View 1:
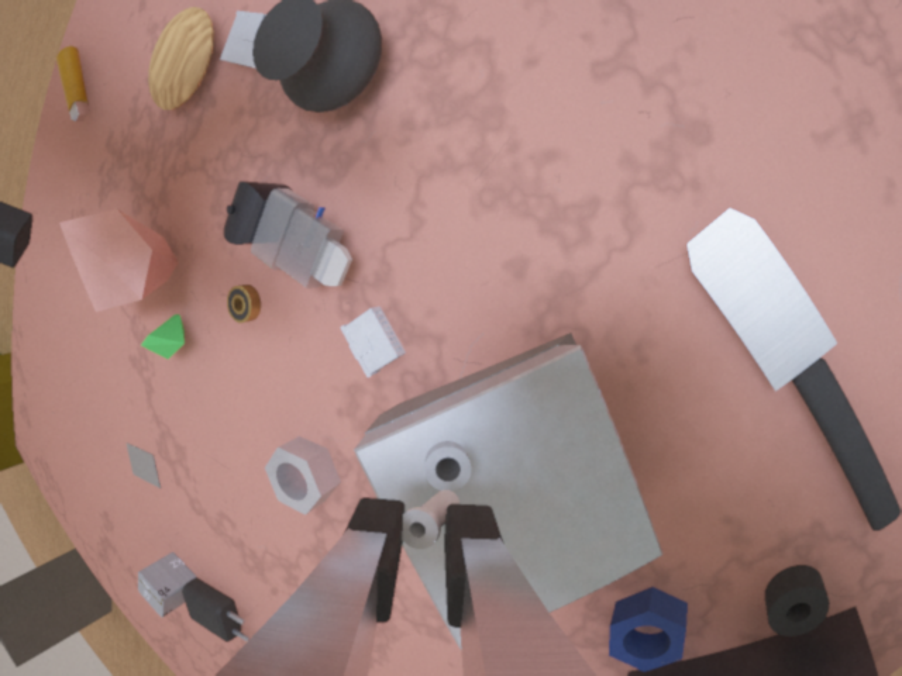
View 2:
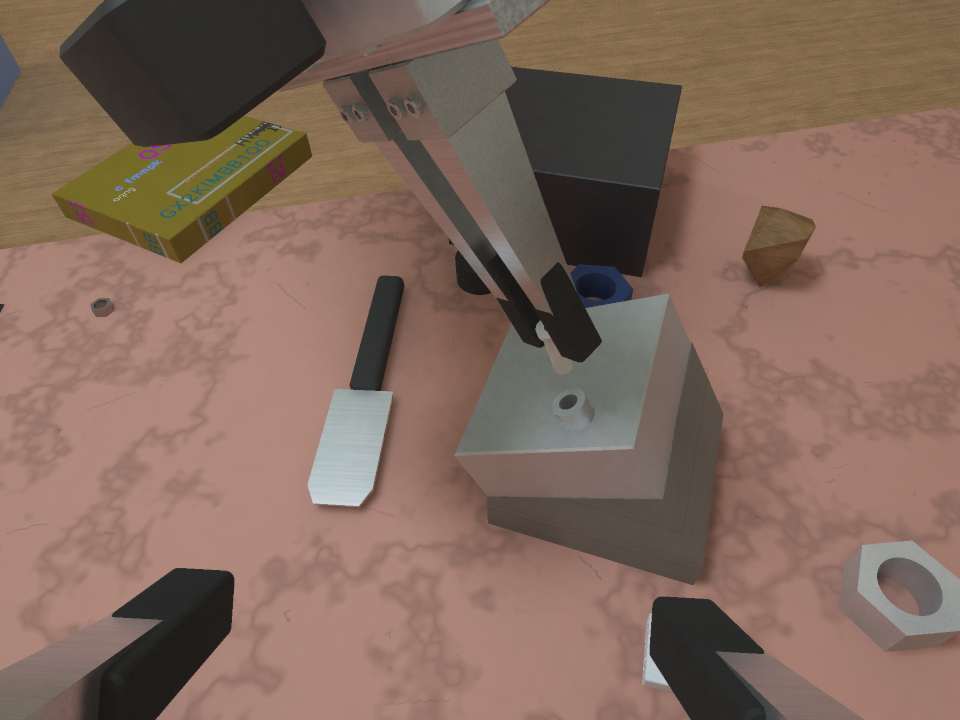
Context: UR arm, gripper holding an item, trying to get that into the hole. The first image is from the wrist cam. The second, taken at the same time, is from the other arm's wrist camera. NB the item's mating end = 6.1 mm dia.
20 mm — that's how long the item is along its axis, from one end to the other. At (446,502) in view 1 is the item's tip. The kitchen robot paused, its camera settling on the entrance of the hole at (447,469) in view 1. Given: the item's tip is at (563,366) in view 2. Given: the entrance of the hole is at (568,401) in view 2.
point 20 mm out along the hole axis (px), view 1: (450,491)
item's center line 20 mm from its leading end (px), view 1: (418,529)
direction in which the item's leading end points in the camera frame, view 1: [0.27, 0.04, 0.96]
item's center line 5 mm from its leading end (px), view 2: (560,357)
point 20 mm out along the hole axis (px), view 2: (541,359)
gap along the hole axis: 12.0 mm
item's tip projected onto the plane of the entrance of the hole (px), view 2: (578,391)
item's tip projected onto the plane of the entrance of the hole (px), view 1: (445,488)
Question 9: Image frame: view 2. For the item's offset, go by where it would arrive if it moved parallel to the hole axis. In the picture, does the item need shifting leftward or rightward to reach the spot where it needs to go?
It needs shifting leftward.
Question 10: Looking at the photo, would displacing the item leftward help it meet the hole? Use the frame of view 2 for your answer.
Yes
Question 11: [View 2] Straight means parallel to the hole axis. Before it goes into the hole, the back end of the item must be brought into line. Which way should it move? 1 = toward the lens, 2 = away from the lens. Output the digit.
2
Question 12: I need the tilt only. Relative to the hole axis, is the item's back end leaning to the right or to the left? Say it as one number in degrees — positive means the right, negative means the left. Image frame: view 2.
6.8
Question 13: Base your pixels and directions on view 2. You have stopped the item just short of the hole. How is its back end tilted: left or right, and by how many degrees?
Right, 6.8°
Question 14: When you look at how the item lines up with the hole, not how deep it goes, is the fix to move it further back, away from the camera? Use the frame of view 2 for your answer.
No
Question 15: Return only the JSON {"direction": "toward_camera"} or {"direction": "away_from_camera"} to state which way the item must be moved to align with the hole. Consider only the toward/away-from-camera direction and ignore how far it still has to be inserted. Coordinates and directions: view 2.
{"direction": "toward_camera"}
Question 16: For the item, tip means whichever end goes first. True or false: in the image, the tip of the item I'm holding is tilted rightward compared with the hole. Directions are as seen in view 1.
True
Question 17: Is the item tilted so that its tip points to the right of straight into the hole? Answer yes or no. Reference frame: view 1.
yes
